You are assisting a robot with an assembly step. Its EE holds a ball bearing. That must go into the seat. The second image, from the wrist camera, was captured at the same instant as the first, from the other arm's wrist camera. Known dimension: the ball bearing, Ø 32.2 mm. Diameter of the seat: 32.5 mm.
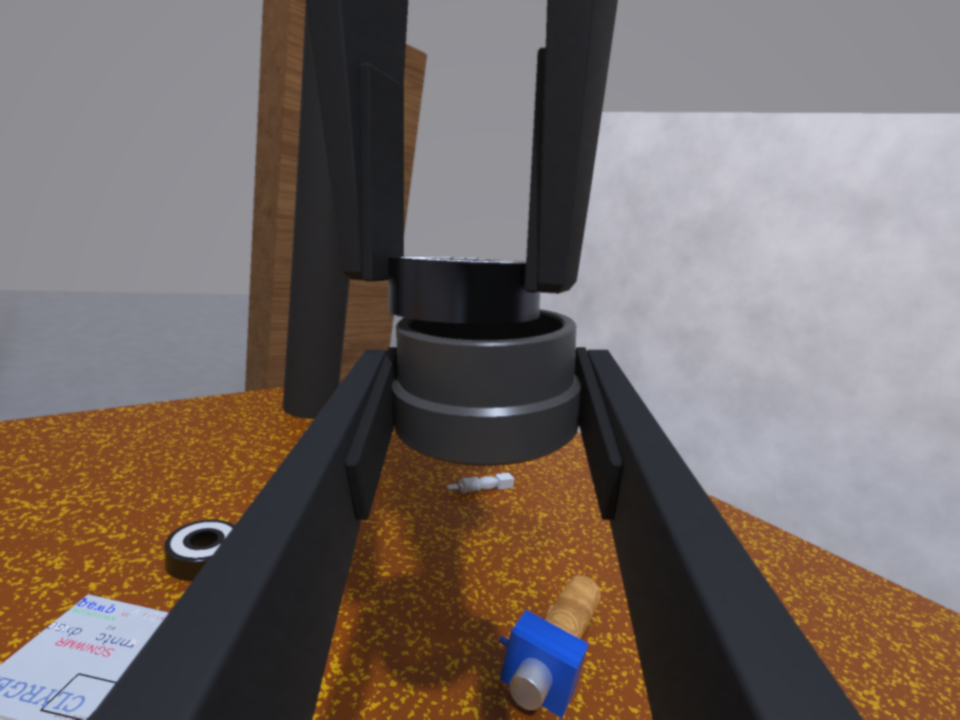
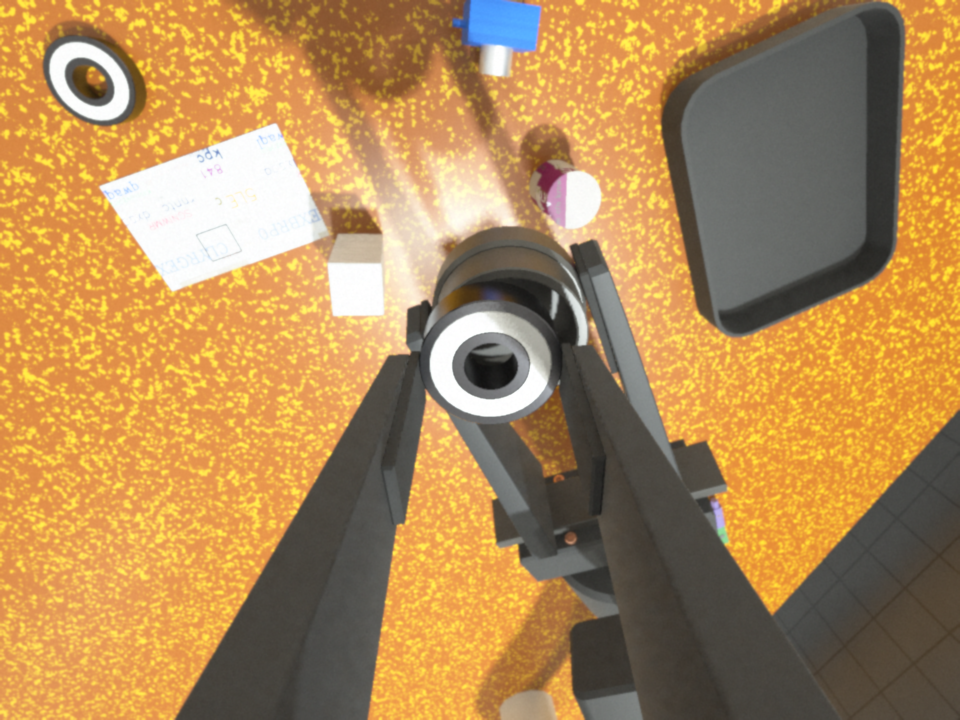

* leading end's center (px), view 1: (464, 312)
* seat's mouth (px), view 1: (486, 321)
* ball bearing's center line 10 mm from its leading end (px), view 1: (466, 265)
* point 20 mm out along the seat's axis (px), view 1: (485, 223)
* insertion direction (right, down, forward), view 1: [0.00, 0.95, 0.30]
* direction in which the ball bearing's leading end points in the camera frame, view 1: [-0.04, 0.97, 0.23]
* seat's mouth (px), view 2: (510, 340)
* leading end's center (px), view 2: (490, 343)
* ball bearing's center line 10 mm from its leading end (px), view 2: (490, 364)
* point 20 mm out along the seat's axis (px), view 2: (514, 389)
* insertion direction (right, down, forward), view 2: [-0.01, -0.57, 0.82]
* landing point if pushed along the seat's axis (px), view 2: (490, 340)
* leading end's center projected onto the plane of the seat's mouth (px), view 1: (464, 319)

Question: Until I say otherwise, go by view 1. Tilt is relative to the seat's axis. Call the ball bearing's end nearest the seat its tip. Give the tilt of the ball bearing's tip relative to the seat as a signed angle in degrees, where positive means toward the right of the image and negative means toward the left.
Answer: -3°

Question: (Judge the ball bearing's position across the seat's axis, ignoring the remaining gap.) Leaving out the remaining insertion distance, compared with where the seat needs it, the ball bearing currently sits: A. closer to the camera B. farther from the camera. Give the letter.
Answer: B

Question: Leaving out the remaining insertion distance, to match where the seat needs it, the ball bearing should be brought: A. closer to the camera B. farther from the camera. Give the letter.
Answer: A

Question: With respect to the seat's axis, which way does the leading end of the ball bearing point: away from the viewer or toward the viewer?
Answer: toward

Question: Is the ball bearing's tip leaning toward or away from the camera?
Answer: It's leaning toward the camera.

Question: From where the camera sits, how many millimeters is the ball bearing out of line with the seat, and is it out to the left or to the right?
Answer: 5 mm, to the left

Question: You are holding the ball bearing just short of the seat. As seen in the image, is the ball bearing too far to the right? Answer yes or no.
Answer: No

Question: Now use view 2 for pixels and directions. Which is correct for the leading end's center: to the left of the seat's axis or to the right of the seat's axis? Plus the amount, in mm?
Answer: left, 5 mm

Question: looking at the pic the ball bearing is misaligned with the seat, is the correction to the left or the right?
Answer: to the right
